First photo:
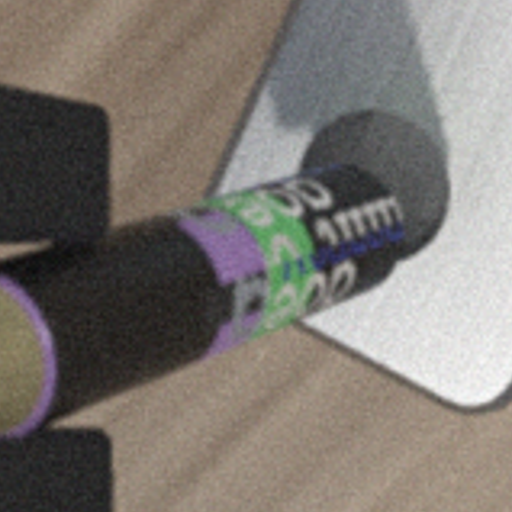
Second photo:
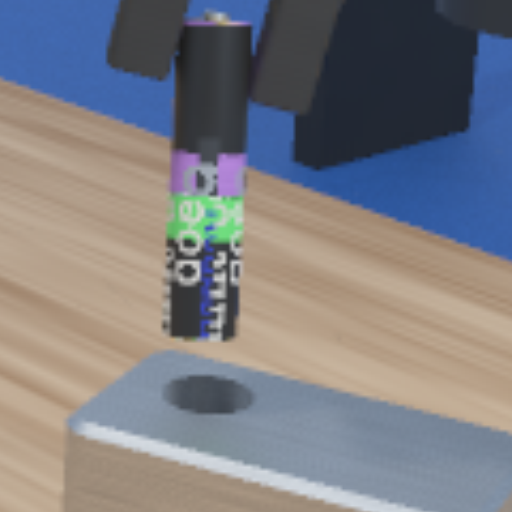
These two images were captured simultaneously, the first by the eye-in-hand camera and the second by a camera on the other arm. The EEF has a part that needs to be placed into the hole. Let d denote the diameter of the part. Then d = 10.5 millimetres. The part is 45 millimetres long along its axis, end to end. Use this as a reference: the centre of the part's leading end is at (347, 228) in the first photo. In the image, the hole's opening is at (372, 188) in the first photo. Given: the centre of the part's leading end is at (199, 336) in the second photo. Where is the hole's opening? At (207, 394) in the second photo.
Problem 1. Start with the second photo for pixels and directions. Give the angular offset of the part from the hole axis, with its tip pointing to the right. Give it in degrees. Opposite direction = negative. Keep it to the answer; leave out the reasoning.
1
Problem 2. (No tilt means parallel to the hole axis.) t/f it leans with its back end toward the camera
false
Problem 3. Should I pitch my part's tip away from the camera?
Yes.
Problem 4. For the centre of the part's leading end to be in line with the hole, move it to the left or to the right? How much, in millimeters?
Right, 1.8 mm
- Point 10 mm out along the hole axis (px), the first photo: (341, 208)
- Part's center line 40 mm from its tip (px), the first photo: (22, 342)
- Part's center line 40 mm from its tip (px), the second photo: (213, 49)
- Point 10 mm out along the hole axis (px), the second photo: (213, 328)
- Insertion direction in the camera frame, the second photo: [-0.08, 0.97, 0.25]
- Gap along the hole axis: 8.6 mm
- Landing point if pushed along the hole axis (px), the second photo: (194, 394)
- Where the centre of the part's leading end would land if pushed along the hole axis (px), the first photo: (374, 210)
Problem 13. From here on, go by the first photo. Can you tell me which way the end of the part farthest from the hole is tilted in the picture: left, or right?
Left
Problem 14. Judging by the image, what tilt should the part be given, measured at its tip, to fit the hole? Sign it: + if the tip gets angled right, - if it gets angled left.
-15°
